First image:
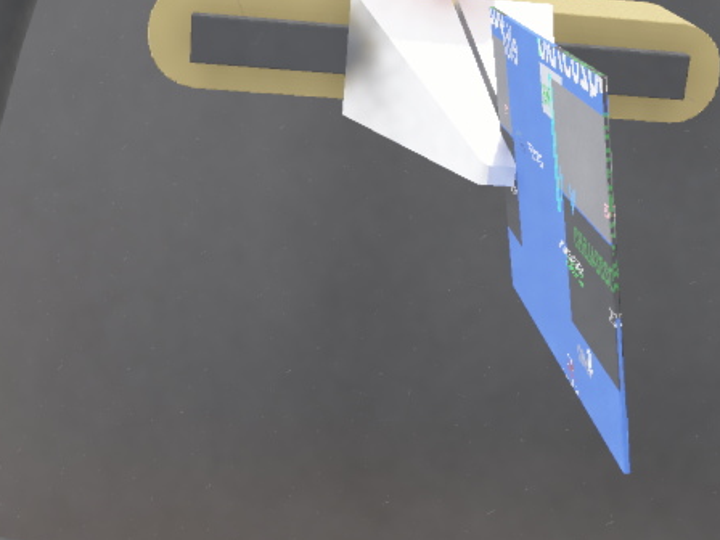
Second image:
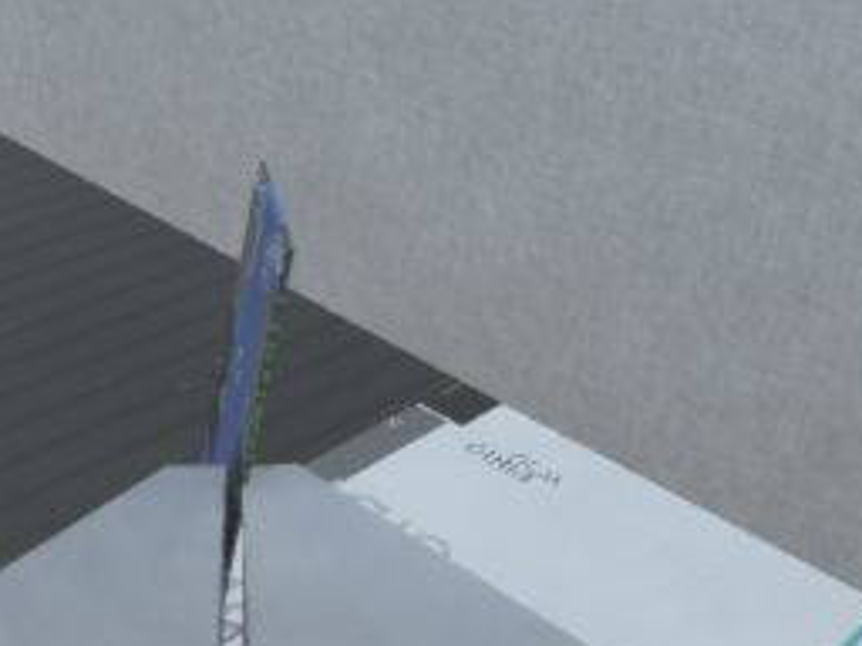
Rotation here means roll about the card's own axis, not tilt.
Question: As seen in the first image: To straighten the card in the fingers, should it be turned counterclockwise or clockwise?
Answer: clockwise
